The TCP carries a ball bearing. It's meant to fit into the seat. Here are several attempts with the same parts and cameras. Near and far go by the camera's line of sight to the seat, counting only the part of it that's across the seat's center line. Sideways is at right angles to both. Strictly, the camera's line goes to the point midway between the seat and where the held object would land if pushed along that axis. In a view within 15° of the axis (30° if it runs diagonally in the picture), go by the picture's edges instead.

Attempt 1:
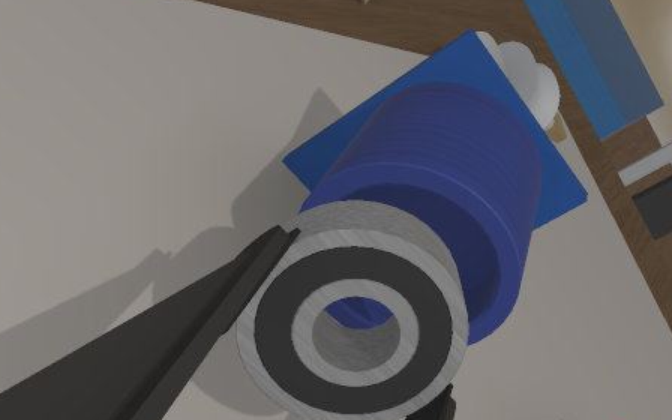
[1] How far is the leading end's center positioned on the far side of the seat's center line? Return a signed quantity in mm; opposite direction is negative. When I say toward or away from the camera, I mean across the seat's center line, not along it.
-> -2
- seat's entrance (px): (407, 267)

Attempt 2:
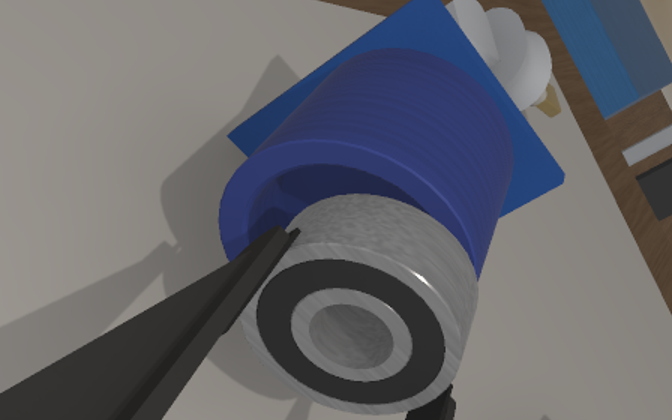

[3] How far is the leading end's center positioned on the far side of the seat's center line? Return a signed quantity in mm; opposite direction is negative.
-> 0
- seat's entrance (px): (348, 258)

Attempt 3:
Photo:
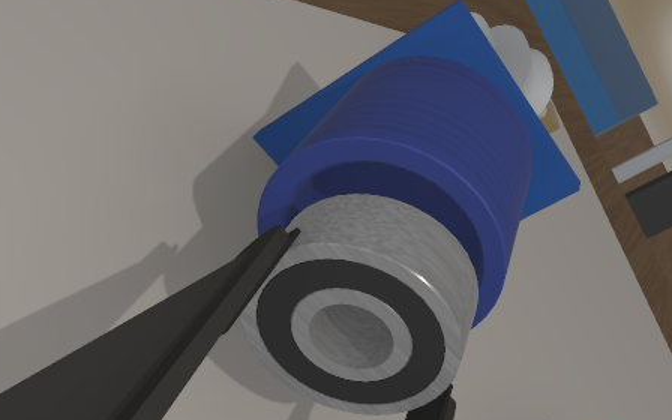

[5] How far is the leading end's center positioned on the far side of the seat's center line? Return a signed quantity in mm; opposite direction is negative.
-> +2
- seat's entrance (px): (382, 254)

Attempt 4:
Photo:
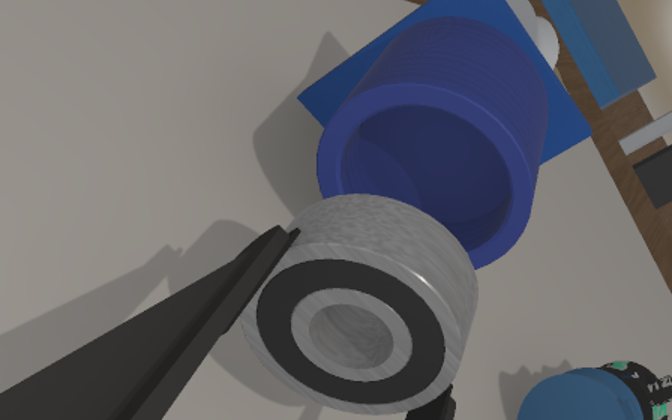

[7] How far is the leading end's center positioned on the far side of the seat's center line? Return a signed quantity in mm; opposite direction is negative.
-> +3
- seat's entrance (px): (425, 188)

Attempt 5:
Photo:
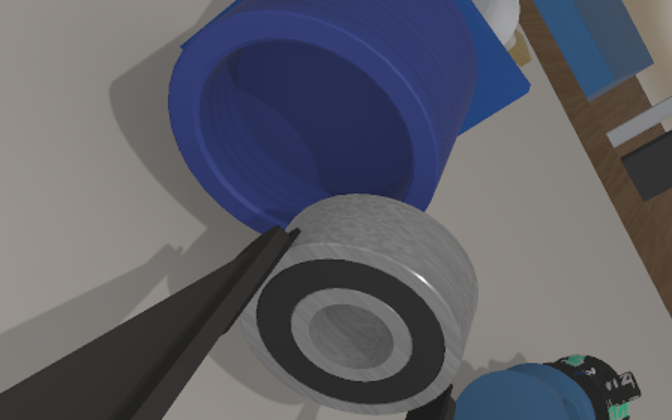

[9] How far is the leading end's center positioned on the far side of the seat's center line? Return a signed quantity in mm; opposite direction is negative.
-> +12
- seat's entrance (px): (305, 147)

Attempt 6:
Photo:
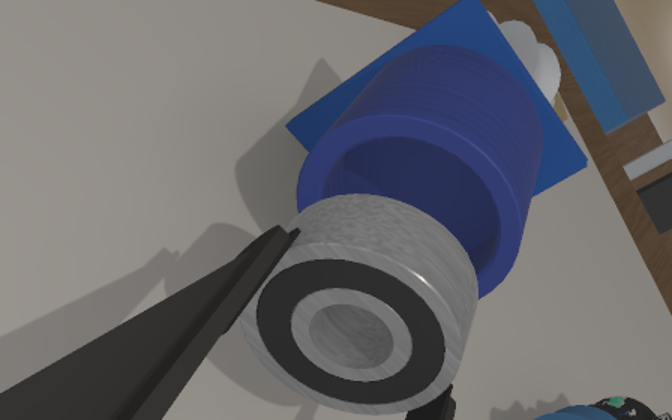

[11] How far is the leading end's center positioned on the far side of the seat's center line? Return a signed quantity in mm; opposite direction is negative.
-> 0
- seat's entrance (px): (409, 222)
